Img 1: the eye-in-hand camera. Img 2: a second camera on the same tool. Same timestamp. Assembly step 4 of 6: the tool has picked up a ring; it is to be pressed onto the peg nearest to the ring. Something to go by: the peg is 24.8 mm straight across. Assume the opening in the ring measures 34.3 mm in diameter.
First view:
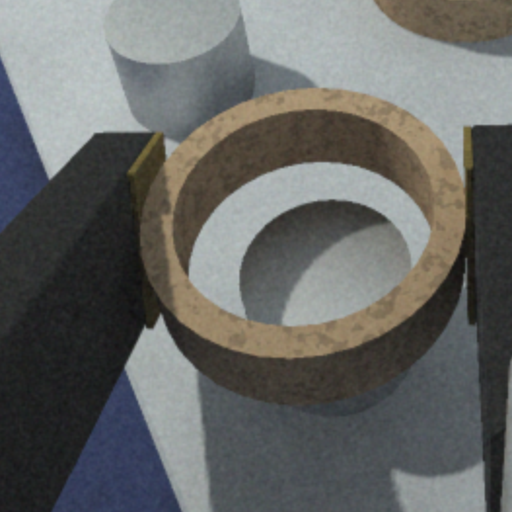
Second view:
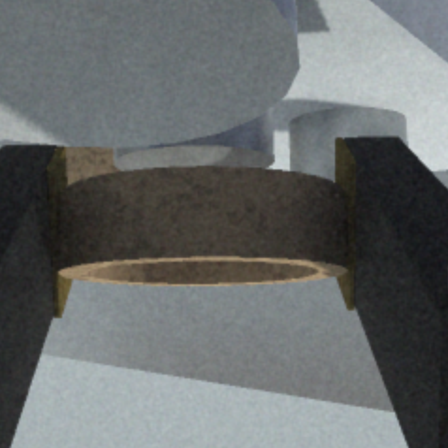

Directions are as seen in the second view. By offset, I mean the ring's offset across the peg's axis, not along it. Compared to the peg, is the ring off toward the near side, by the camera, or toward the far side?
Toward the near side, 1.6 mm.

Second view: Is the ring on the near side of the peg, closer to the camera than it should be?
Yes

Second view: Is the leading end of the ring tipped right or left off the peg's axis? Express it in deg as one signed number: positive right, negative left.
1
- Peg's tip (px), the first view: (325,270)
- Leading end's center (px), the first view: (312,259)
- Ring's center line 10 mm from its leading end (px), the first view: (305,216)
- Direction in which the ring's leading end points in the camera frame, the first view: [0.03, 0.72, 0.69]
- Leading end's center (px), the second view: (202,193)
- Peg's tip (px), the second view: (194,163)
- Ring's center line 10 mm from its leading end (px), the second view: (203,260)
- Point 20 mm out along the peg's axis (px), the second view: (196,295)
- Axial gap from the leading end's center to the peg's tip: 5.1 mm
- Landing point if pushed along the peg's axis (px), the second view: (202,161)
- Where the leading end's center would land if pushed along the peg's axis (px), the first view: (316,280)

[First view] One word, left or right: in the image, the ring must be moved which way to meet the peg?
right

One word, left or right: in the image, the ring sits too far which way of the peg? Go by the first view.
left

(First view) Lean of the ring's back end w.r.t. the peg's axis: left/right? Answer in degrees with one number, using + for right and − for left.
1
